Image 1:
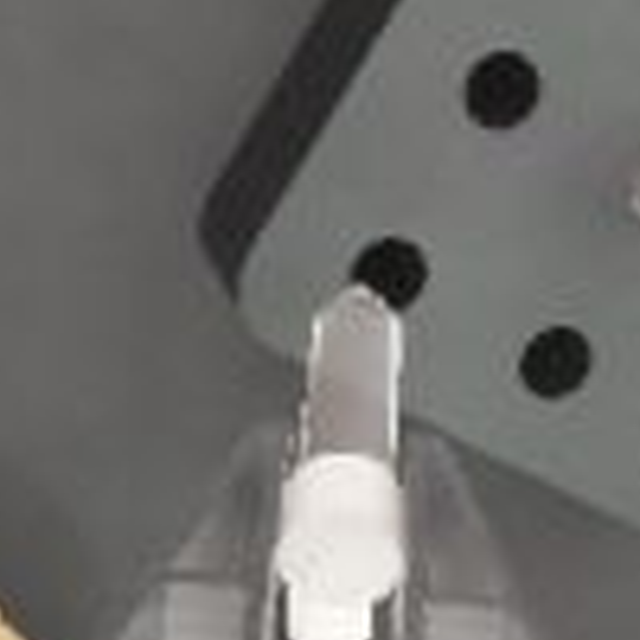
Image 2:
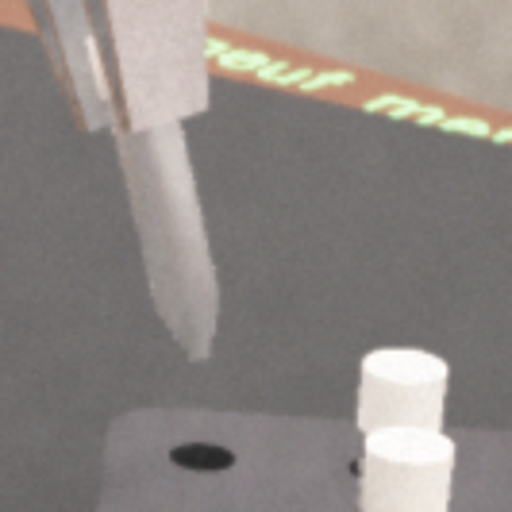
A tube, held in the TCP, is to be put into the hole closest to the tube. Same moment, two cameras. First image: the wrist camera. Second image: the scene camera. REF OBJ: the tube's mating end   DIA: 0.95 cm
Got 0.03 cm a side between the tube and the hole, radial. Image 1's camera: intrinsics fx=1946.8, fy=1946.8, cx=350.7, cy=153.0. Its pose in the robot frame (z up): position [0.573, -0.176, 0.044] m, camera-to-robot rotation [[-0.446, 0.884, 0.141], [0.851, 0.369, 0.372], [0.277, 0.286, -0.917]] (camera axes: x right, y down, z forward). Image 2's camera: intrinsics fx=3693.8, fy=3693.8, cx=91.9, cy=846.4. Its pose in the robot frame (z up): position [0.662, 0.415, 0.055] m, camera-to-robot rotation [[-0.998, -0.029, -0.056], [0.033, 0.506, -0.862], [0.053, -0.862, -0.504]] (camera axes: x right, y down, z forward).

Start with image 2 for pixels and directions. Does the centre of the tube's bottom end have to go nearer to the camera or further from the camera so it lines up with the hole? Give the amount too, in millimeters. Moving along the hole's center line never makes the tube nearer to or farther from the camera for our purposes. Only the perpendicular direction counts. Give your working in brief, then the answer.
Image 2: tip at x=200, y=359, hole at x=202, y=457
Image 1: tip at x=360, y=294, hole at x=388, y=276
Let g be the gap along the axis, d the offset away from image 2's camera, and s the offset to the right in image 2
s ≈ -1.3 mm
In image 2 it looks 14.2 mm out along the axis: 0.91 g + 0.41 d = 14.2
In image 1 it looks -0.6 mm out along the axis: 0.45 g - 0.84 d - 0.3 s = -0.6
Solving: g = 12.1 mm, d = 7.7 mm
So: 7.7 mm nearer

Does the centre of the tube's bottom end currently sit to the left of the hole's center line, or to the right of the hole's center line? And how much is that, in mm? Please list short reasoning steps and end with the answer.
Tip at x=200, y=359, hole at x=202, y=457
Gap along the axis ≈ 12.1 mm
Pushed straight in, it lands at x=195, y=435
Its miss has a component of 8.8 px to the left
Scale that way ≈ 6.8 px/mm
Offset = 8.8 / 6.8 = 1.3 mm
So: 1.3 mm left

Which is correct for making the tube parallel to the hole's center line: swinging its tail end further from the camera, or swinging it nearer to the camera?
nearer

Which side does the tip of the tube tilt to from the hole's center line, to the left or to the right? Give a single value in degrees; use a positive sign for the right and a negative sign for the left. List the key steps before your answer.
Tip at x=200, y=359
30 mm back along its center line: x=154, y=158
If it were straight, that would be at x=215, y=163
The difference has a component of 61.5 px to the left
At about 6.99 px/mm, that's 61.5 / 6.99 = 8.8 mm
Its tail end leans asin(8.8 / 30) = 17° that way, so its tip points to the right
So: 17
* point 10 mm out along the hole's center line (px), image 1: x=413, y=305
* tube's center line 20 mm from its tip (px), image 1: x=352, y=389
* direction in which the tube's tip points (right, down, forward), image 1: [0.04, -0.43, 0.90]
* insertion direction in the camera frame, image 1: [-0.28, -0.29, 0.92]
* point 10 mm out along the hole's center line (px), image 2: x=207, y=394
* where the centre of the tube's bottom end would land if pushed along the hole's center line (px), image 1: x=331, y=258

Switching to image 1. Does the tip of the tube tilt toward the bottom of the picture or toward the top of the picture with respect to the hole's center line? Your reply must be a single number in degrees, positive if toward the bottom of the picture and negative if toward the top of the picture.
-8

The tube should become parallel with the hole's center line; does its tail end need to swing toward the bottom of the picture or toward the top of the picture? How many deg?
8 deg up
